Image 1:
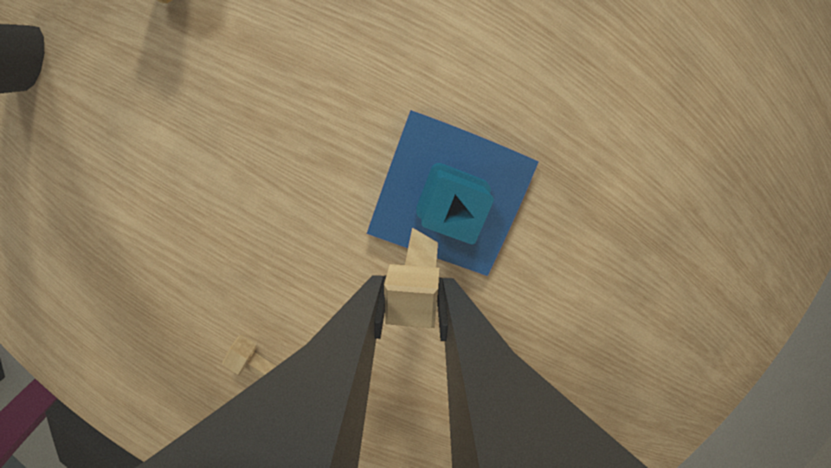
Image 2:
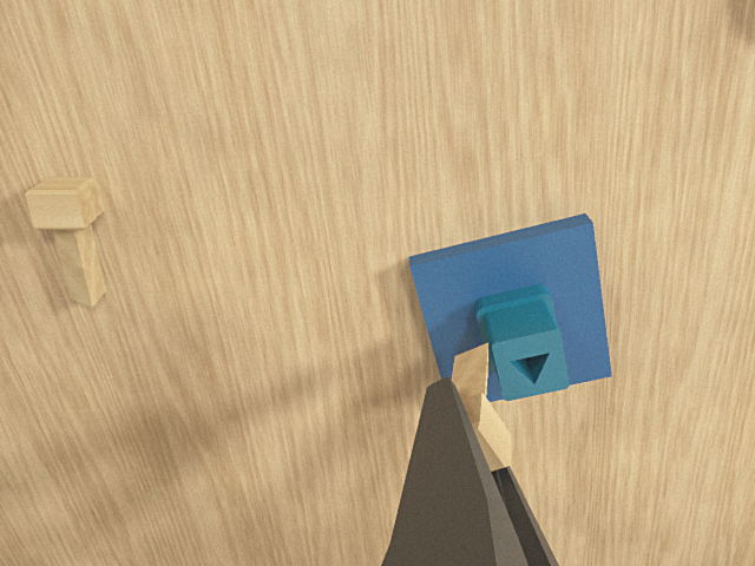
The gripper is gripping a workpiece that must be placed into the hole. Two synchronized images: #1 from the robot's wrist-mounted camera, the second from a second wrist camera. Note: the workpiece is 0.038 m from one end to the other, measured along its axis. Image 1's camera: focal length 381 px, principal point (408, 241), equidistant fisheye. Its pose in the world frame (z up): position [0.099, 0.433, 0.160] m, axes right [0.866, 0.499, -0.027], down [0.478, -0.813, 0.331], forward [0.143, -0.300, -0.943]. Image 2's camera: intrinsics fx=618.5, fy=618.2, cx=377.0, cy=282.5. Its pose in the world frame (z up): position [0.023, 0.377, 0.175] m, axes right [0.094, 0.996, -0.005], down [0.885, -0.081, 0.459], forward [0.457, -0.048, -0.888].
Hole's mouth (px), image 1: (457, 211)
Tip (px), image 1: (420, 241)
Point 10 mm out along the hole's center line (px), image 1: (460, 219)
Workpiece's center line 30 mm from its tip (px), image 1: (412, 293)
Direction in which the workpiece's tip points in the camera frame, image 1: [0.10, -0.49, 0.86]
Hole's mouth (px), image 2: (531, 366)
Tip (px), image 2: (477, 357)
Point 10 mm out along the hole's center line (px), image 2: (539, 388)
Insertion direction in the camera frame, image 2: [0.01, -0.46, 0.89]
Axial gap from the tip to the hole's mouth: 2 mm
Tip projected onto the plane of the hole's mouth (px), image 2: (475, 352)
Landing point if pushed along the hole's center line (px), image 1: (420, 239)
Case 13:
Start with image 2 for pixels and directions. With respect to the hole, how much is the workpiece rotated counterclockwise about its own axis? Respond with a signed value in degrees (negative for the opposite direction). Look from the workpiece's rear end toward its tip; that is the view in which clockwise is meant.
18
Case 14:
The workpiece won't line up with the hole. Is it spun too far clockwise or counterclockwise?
It's spun 18° too far counterclockwise.
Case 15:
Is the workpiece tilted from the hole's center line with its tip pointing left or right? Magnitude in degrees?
Right, 11 deg
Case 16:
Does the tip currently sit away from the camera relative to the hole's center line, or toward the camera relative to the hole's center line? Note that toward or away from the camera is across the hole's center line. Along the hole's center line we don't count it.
Toward
